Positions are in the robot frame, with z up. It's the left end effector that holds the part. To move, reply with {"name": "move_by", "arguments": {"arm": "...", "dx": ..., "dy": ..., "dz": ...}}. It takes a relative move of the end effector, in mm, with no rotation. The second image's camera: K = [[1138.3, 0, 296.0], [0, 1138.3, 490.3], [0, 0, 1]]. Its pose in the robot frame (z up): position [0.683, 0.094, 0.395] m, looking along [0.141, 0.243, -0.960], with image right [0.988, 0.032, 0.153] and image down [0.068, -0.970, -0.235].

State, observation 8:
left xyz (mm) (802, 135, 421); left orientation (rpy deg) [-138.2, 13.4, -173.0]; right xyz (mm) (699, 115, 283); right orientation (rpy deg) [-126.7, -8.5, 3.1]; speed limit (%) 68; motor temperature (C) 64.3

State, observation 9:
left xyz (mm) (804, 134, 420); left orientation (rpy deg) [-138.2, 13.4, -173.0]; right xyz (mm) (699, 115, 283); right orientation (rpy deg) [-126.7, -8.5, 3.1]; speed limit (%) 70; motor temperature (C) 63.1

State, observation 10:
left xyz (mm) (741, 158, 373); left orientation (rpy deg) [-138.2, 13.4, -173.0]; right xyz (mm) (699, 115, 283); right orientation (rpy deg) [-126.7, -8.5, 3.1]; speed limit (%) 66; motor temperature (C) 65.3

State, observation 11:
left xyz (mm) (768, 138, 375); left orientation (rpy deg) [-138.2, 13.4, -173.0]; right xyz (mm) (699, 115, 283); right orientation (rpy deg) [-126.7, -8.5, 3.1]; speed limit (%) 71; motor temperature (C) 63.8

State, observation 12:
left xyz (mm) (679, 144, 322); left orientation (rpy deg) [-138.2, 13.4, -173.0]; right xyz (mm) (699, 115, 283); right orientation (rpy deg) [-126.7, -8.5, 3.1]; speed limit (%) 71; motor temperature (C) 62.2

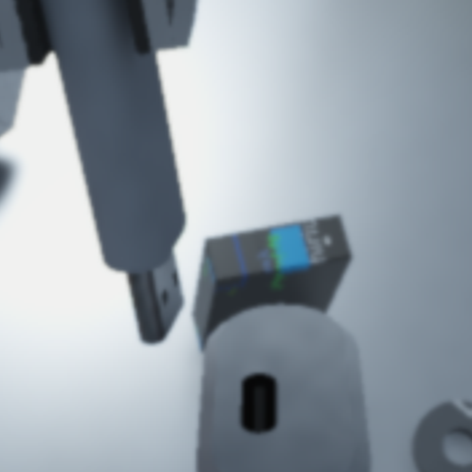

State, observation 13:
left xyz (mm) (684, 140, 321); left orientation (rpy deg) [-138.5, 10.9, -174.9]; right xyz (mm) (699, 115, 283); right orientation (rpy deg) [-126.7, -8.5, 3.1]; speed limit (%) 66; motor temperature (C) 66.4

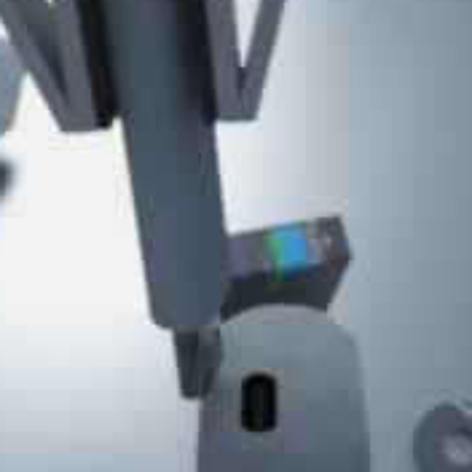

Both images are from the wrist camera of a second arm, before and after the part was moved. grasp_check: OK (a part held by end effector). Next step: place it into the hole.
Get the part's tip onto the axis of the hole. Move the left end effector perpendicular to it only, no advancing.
{"name": "move_by", "arguments": {"arm": "left", "dx": 5, "dy": -1, "dz": 1}}
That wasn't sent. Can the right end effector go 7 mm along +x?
{"name": "move_by", "arguments": {"arm": "right", "dx": 7, "dy": 0, "dz": 0}}
